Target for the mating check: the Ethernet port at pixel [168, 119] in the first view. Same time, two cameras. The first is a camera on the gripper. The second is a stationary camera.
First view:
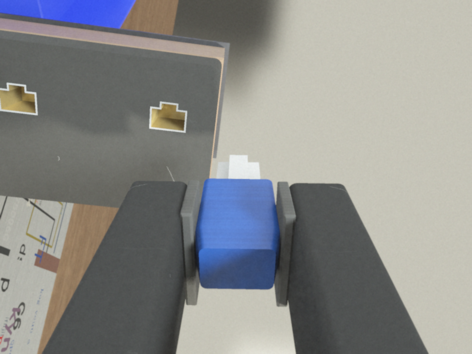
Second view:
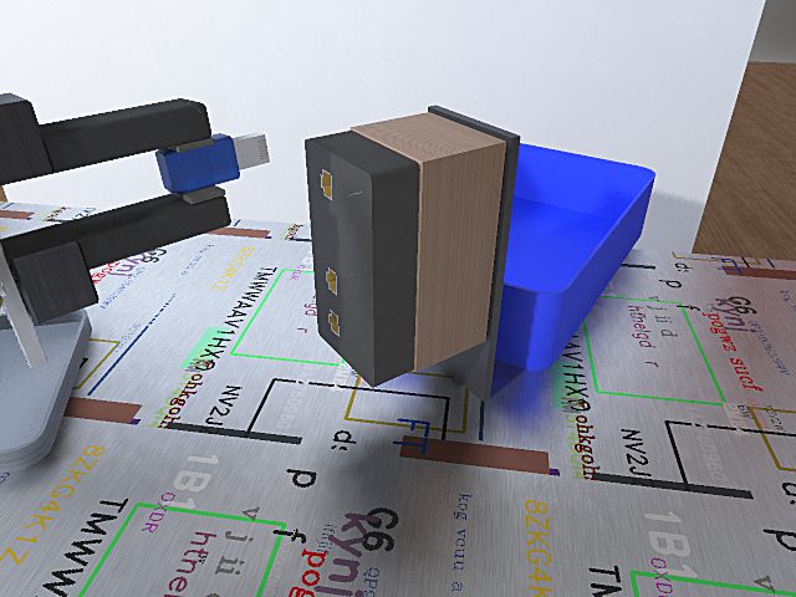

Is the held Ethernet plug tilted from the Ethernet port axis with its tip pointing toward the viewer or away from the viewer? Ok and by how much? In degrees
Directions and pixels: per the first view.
4° toward
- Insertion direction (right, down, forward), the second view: [0.82, -0.29, 0.49]
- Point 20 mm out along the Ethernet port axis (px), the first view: (158, 136)
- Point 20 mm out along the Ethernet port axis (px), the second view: (288, 194)
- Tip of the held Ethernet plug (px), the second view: (264, 147)
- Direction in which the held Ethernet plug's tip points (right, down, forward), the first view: [0.02, -0.45, 0.89]
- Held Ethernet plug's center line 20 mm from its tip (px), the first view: (237, 208)
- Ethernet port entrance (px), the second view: (327, 184)
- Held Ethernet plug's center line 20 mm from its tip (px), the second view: (219, 158)
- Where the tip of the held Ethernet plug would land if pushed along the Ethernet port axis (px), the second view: (329, 134)
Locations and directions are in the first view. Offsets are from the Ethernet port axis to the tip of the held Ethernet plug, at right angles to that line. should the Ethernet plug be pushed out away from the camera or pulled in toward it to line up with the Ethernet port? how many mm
pulled in toward the camera, 1.7 mm
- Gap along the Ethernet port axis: 31.2 mm
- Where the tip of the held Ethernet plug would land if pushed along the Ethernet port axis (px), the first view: (236, 140)
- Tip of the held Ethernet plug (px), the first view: (238, 172)
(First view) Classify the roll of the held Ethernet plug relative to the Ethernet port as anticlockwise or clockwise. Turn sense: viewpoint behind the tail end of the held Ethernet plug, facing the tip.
Anticlockwise
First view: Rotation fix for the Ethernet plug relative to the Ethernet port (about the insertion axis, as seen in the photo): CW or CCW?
CW
